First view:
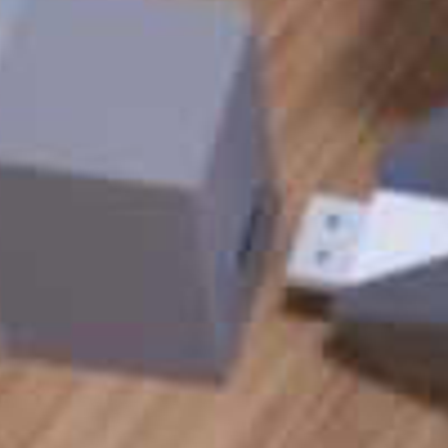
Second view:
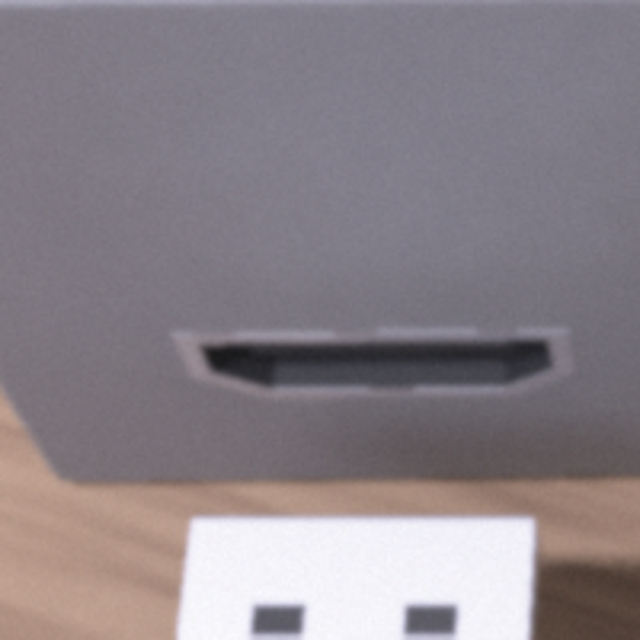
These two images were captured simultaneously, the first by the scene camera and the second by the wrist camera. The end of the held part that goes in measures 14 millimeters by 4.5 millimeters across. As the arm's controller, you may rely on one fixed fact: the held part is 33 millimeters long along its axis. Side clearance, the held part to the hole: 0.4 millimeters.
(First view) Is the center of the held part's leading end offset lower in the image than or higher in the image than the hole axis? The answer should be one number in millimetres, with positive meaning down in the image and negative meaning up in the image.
1
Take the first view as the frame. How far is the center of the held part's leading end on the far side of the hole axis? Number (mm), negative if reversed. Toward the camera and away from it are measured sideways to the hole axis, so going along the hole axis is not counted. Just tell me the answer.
1
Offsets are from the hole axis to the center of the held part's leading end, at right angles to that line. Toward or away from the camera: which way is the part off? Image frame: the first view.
Away from the camera
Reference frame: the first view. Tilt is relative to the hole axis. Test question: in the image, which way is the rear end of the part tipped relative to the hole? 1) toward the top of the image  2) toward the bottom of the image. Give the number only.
2
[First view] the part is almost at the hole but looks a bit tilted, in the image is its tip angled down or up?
its tip is angled up.
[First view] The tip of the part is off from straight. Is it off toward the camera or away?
toward
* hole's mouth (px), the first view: (250, 231)
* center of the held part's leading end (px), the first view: (298, 242)
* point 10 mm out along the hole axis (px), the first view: (319, 240)
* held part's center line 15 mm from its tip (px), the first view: (402, 261)
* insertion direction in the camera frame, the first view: [-0.98, -0.13, 0.12]
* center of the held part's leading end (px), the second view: (371, 530)
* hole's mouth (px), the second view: (380, 364)
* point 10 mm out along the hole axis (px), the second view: (361, 596)
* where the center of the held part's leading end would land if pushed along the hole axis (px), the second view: (384, 375)
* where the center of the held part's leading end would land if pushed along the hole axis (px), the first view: (251, 236)
